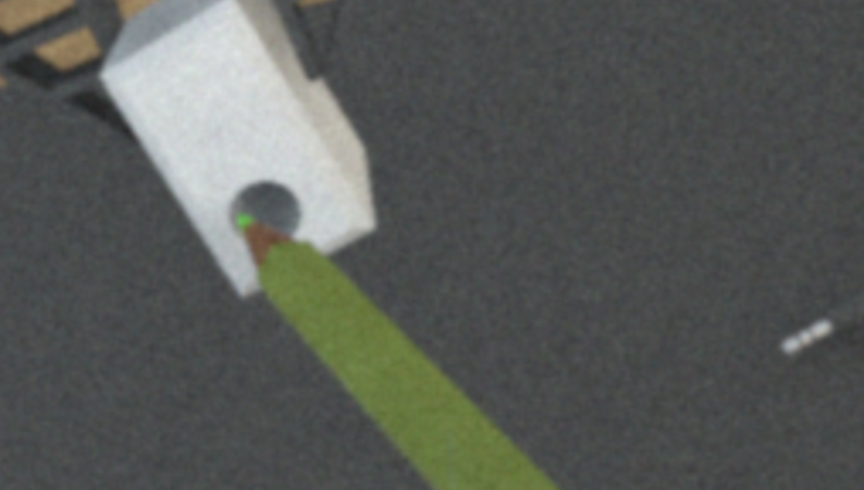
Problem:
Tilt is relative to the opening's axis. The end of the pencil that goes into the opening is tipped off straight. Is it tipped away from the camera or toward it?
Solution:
toward
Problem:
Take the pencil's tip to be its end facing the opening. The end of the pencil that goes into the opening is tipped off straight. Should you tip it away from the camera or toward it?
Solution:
away
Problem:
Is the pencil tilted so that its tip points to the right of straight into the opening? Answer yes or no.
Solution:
no
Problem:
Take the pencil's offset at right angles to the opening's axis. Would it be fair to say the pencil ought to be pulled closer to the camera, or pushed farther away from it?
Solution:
pushed
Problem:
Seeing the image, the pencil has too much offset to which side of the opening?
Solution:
The left
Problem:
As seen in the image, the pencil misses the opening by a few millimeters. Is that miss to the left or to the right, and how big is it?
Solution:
To the left, 2.5 mm
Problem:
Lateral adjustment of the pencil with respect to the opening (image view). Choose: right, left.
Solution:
Right
